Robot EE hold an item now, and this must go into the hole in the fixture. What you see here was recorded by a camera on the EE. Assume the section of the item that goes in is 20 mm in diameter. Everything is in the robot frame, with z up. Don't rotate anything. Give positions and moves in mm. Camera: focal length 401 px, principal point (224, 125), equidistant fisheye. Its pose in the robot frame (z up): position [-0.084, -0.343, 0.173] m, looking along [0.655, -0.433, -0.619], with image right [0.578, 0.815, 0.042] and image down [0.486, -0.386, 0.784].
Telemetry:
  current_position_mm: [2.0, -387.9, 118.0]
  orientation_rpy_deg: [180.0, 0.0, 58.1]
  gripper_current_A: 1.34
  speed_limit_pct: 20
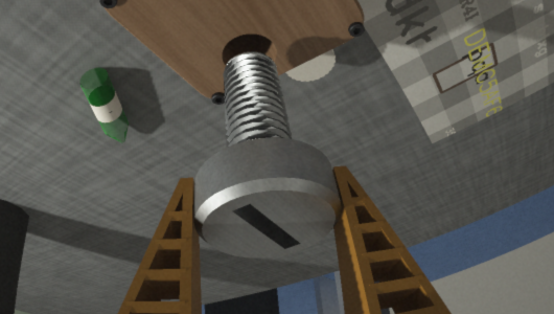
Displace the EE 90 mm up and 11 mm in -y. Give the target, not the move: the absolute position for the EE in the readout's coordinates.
[2.0, -398.9, 208.0]
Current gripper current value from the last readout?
1.34 A
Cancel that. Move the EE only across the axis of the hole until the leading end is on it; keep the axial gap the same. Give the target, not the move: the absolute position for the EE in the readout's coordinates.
[4.0, -388.4, 118.0]
